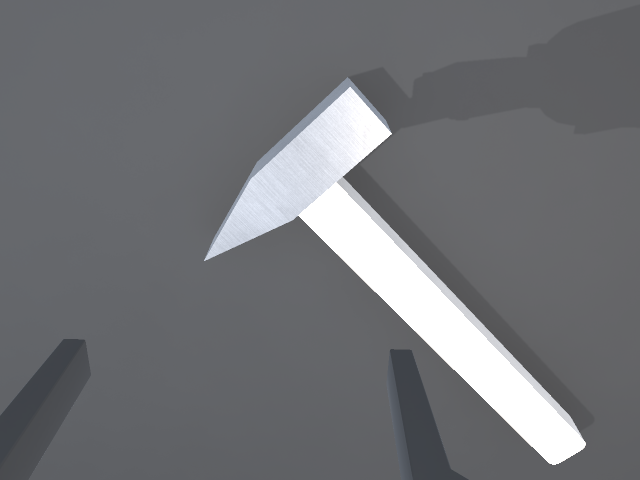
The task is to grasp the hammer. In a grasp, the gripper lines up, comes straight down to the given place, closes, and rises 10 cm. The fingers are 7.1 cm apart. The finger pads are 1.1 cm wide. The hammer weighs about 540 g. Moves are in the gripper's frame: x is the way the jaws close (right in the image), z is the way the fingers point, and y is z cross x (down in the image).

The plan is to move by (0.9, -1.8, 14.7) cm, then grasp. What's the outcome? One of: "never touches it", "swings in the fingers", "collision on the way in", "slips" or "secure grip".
collision on the way in
